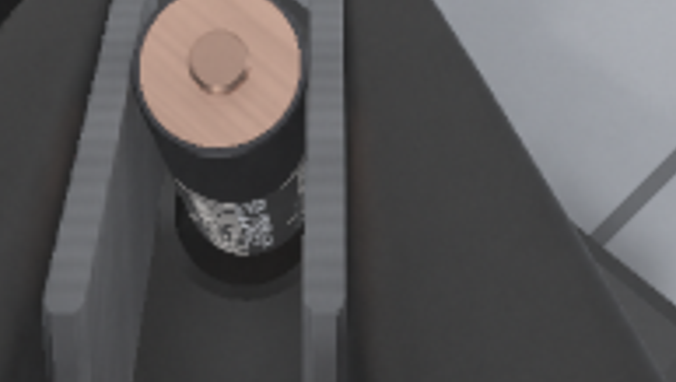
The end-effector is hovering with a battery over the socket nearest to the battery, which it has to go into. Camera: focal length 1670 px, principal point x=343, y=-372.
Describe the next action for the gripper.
It's lined up and straight, so slide it straight in.
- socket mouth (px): x=247, y=206
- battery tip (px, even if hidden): x=249, y=187
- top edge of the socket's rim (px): x=249, y=130
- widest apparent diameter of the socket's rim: 154 px
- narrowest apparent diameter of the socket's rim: 146 px
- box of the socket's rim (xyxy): [173, 130, 320, 284]
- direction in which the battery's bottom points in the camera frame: [-0.01, 0.46, 0.89]
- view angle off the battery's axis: 9°
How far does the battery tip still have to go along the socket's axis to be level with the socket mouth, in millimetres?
Hard to tell from nearly end-on: roughly 5 to 22 mm. A look from the side would help.
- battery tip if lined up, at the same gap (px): x=245, y=192
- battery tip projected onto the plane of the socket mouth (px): x=250, y=200
